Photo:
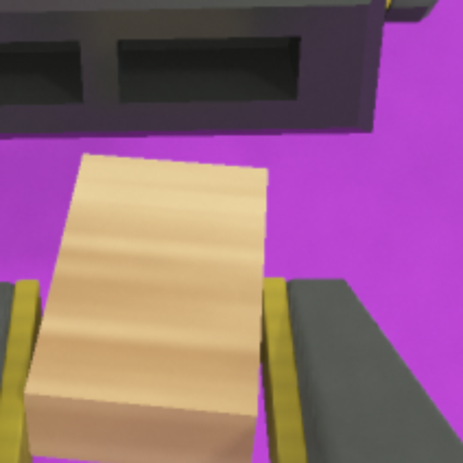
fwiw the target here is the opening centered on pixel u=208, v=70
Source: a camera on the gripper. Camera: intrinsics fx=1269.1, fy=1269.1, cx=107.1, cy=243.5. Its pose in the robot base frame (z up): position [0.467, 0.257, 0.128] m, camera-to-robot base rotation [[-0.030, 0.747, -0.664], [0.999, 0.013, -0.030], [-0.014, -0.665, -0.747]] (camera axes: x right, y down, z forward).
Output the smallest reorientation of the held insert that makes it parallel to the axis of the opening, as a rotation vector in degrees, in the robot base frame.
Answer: [-1, 0, 5]
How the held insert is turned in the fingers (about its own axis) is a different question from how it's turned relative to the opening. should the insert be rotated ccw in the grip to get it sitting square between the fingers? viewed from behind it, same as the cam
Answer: yes
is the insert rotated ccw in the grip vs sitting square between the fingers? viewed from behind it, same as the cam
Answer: no
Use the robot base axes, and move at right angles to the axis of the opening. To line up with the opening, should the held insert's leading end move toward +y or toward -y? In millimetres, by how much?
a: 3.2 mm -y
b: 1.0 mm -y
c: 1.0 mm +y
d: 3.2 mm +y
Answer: d
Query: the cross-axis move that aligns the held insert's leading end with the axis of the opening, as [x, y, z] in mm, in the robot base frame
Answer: [-1.2, 3.2, 6.5]
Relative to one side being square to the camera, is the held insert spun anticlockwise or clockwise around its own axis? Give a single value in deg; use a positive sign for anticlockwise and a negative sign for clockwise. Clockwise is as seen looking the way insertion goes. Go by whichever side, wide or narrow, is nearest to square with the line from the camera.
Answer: 4
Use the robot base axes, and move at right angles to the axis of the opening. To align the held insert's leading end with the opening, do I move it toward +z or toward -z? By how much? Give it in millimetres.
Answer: 6.5 mm +z
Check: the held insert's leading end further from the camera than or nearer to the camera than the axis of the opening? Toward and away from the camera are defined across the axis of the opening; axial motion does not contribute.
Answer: further
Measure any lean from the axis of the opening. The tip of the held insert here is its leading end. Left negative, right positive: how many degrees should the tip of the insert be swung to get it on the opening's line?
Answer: -5°
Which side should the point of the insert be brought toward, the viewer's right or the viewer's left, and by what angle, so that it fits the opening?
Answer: The viewer's left, 5°
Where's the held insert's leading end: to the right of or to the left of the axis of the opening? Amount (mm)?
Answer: 3.6 mm left
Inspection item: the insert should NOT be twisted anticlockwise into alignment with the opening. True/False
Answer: False
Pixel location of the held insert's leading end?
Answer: (173, 190)
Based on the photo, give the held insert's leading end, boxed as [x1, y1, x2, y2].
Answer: [83, 153, 267, 226]
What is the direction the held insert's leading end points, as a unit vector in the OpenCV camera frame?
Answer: [0.12, -0.61, 0.78]
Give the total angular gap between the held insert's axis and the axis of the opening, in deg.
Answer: 5
